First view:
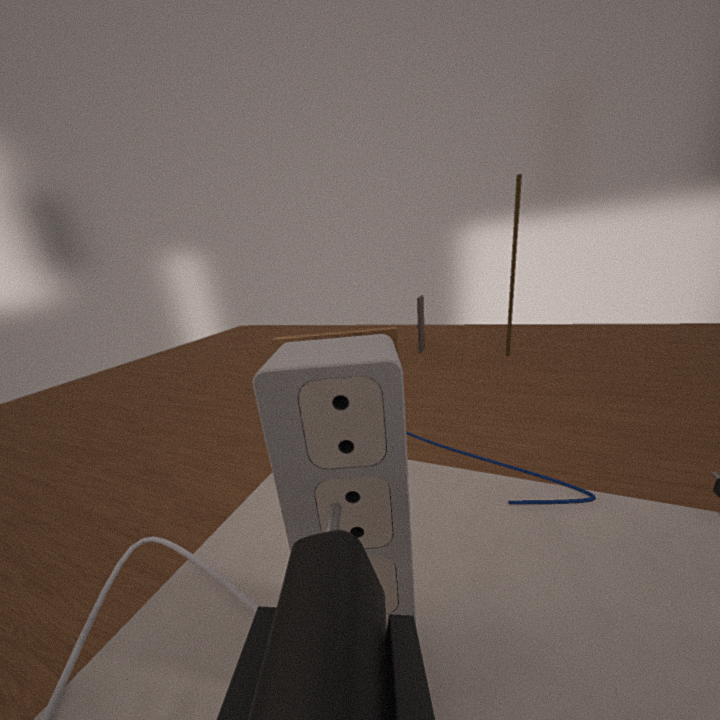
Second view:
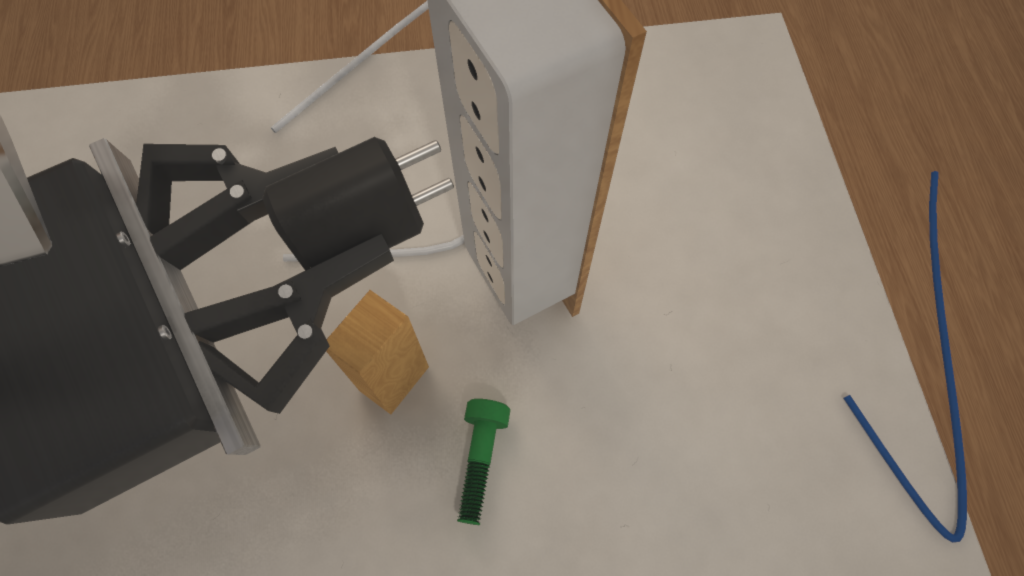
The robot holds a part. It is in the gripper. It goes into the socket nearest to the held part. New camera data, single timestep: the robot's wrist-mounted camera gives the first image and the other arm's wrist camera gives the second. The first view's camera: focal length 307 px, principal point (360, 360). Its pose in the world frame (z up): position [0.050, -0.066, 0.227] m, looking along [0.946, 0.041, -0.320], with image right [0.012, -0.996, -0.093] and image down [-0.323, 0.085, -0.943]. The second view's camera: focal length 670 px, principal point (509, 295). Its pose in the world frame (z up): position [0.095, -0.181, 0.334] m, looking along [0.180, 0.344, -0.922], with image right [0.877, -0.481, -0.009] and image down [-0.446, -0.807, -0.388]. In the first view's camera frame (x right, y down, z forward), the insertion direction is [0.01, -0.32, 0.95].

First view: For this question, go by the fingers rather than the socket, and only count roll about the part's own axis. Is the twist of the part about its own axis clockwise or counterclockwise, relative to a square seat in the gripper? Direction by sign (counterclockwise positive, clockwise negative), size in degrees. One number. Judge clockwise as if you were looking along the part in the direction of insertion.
23
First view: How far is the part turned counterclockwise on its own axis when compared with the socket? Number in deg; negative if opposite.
13
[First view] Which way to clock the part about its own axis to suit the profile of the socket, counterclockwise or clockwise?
Clockwise
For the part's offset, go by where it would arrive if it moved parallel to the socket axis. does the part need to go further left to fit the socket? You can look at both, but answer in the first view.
no
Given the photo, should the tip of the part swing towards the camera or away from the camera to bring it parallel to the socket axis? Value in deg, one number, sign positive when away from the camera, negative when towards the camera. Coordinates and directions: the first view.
4
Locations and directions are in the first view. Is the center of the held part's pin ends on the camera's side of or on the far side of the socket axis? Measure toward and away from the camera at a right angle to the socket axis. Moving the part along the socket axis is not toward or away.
Camera's side
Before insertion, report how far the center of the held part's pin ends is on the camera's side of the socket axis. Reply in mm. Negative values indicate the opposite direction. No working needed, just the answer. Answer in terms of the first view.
8.2
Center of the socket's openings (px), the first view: (354, 515)
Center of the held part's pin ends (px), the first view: (344, 523)
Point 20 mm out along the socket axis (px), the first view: (353, 559)
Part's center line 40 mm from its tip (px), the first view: (331, 660)
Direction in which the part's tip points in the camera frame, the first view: [0.03, -0.38, 0.92]
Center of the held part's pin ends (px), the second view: (445, 164)
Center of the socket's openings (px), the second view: (481, 169)
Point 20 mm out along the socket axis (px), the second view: (432, 192)
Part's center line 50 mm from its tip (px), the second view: (316, 225)
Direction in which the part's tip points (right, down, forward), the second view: [0.89, -0.45, 0.11]
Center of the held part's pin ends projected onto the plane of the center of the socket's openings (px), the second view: (476, 150)
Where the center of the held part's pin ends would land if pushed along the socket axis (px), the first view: (346, 499)
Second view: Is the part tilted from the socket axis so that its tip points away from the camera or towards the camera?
Towards
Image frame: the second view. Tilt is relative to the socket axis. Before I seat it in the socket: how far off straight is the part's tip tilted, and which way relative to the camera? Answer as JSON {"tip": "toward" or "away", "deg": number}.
{"tip": "toward", "deg": 4}
